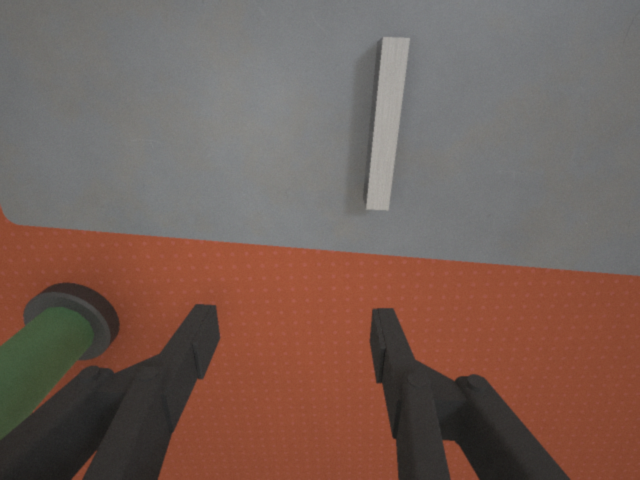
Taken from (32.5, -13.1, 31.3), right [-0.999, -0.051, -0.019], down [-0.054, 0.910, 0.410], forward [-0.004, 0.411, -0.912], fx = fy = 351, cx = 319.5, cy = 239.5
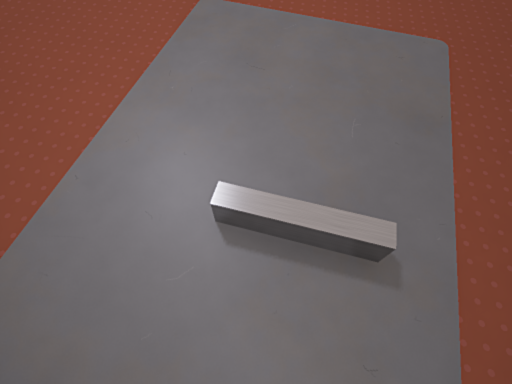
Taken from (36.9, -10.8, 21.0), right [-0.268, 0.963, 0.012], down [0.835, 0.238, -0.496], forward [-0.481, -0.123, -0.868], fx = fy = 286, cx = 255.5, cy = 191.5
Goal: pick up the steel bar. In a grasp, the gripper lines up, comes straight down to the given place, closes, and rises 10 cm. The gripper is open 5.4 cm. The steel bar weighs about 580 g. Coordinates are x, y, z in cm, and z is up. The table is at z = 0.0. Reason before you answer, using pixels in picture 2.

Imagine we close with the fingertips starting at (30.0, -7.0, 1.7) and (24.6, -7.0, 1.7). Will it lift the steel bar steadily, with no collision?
Open fingertips: (334, 260) and (342, 193)
Their height above the table: 1.7 cm
Way in: clear.
The fingers overlap it by 1.4 cm from their tips.
Width at the pads: 1.9 cm
Once gripped, the pads press on it head-on.
Weight: about 580 g
Center of mass: (298, 222), 2.8 cm horizontally from the middle of where it's gripped
The pads can hold that.
Answer: Yes.
